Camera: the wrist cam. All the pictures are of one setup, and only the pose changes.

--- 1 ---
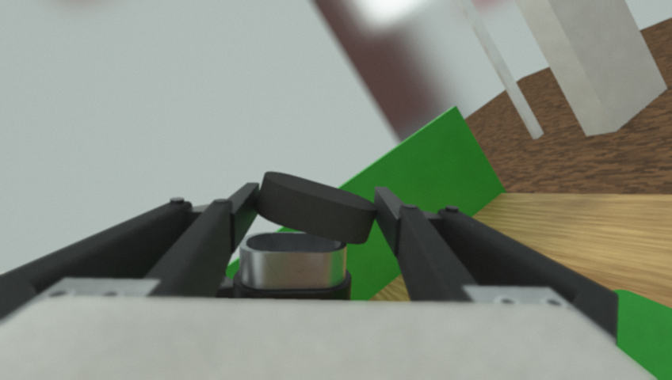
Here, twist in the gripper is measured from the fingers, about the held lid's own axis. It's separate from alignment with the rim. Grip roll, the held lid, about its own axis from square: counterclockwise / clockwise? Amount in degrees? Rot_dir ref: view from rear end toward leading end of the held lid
counterclockwise, 5 degrees
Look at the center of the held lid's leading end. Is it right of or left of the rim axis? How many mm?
right, 8.1 mm
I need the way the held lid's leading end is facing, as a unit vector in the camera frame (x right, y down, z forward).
[-0.30, 0.94, 0.17]

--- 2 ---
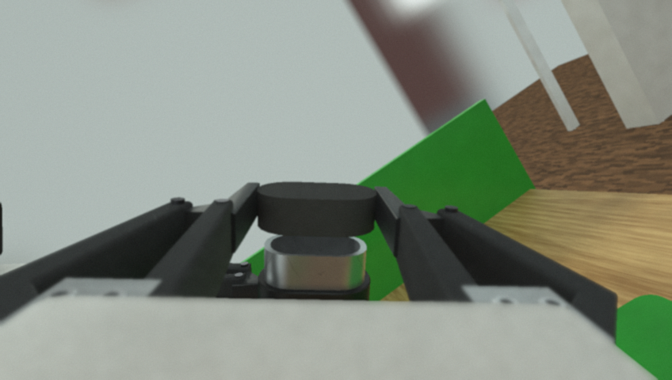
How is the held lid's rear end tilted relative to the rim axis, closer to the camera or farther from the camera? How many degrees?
0 degrees
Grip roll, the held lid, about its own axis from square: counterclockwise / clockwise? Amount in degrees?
0 degrees
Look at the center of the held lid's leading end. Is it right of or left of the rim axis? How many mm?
0.0 mm
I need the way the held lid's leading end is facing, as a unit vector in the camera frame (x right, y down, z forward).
[-0.04, 0.98, 0.22]

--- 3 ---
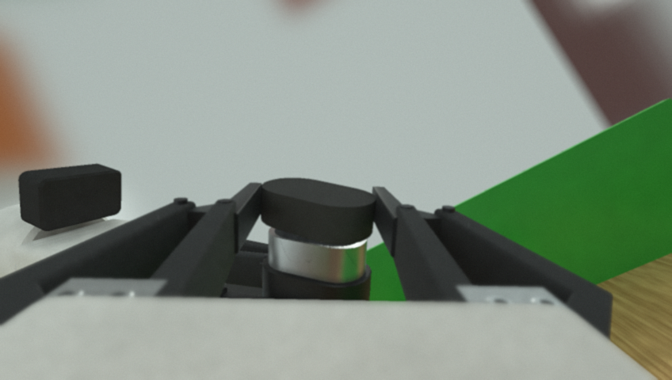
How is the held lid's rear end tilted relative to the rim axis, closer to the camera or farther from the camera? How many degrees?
closer, 2 degrees
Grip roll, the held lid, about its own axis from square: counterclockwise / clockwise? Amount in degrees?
clockwise, 31 degrees
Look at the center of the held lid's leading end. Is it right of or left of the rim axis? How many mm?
left, 1.0 mm
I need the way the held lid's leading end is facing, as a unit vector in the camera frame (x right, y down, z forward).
[-0.08, 0.96, 0.25]

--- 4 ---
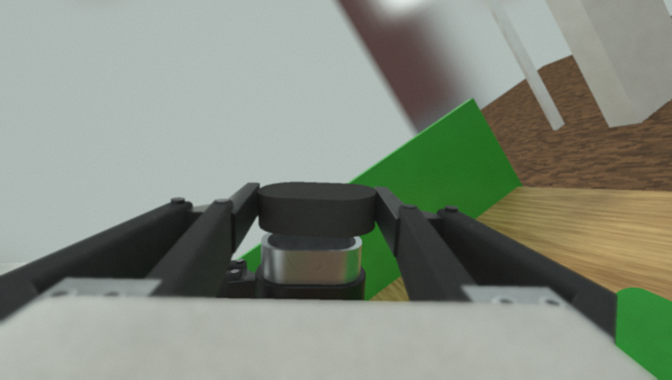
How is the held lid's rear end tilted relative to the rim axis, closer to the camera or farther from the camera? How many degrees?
0 degrees
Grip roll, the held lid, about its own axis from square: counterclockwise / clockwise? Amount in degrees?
clockwise, 10 degrees
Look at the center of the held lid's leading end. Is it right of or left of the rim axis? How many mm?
right, 2.2 mm
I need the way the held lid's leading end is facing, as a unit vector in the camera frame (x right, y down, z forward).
[0.00, 0.98, 0.22]

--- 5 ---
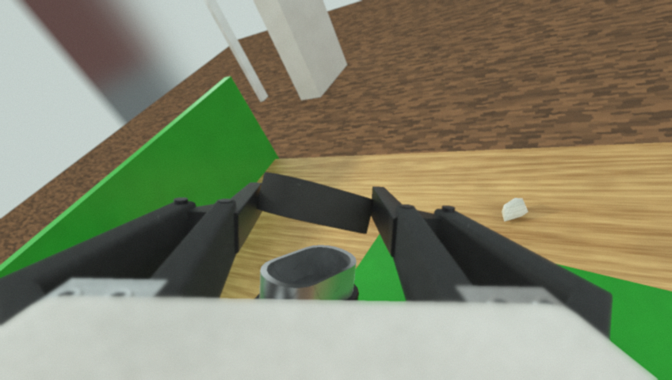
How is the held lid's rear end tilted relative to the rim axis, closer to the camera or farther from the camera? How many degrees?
farther, 18 degrees
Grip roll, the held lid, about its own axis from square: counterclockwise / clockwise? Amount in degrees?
counterclockwise, 33 degrees
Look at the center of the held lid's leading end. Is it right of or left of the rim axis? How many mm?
left, 0.4 mm
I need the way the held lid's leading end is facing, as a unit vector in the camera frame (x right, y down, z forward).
[-0.23, 0.97, -0.06]

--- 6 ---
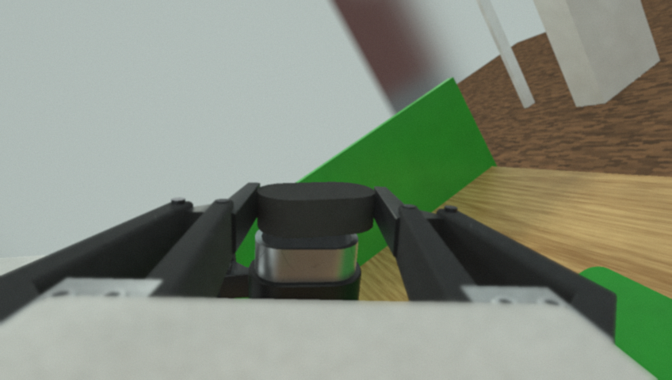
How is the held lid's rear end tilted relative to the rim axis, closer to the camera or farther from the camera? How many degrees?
farther, 4 degrees
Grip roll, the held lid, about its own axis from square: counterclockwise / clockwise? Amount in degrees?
counterclockwise, 16 degrees
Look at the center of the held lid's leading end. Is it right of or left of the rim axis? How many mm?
right, 3.9 mm
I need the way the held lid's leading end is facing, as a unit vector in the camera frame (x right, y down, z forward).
[-0.04, 0.98, 0.22]

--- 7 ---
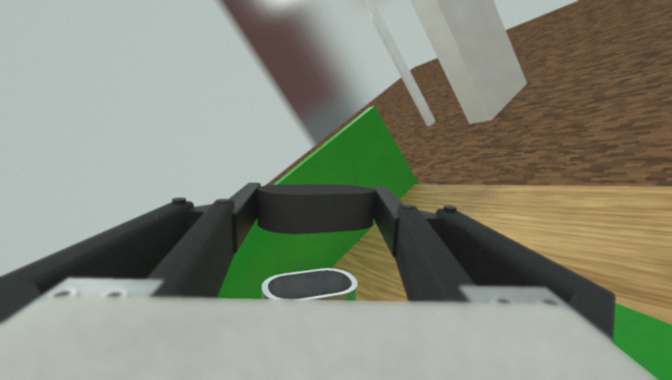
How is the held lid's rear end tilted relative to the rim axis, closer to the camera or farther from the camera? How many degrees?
farther, 5 degrees
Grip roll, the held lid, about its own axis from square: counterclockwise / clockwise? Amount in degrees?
counterclockwise, 21 degrees
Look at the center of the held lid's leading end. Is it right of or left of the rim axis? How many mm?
right, 1.9 mm
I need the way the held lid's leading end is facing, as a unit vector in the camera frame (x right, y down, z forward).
[-0.04, 0.99, 0.13]

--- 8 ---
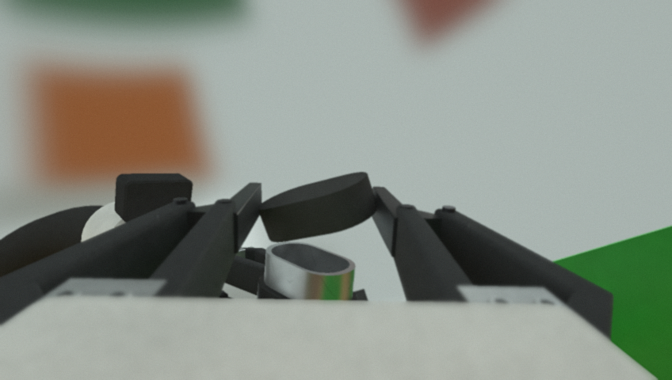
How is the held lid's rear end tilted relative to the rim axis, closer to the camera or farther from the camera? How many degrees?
closer, 2 degrees
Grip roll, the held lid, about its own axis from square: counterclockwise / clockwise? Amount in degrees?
clockwise, 25 degrees
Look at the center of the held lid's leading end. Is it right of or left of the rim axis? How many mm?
right, 4.8 mm
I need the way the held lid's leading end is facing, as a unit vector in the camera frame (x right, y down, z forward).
[0.31, 0.93, 0.19]
